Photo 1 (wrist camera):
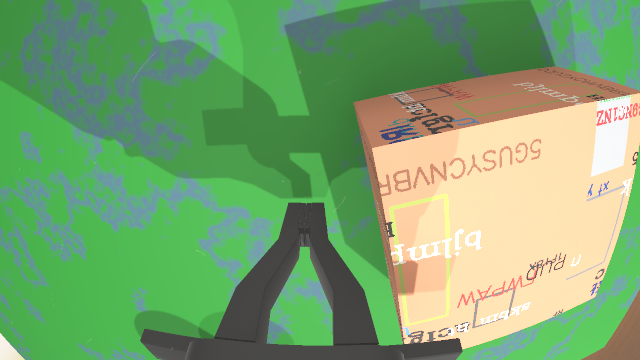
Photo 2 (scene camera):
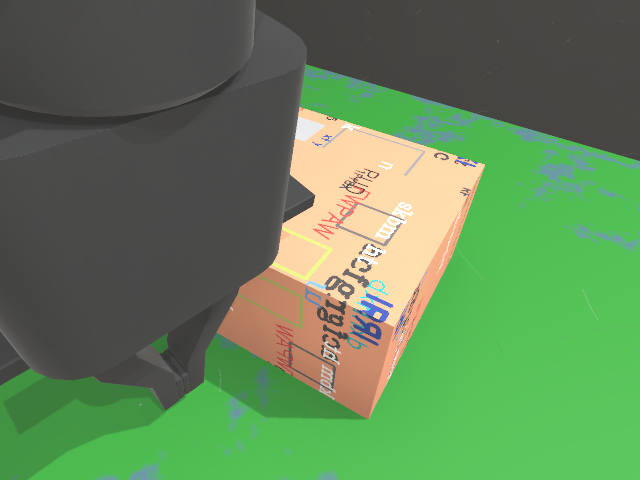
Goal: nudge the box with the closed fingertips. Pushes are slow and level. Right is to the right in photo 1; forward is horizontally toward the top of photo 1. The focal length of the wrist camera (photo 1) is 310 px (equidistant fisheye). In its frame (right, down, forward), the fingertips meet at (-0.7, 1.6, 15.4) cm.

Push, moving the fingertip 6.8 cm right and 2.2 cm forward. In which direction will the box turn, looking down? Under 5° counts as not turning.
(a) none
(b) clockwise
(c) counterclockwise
b

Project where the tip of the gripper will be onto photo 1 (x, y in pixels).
(445, 174)

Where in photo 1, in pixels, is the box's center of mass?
(500, 211)

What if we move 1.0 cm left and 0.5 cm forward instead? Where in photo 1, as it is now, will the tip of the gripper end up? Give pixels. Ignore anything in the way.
(285, 204)

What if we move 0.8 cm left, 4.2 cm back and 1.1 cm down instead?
(296, 262)

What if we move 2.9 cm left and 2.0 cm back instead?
(254, 242)

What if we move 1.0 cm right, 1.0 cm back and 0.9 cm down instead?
(326, 220)
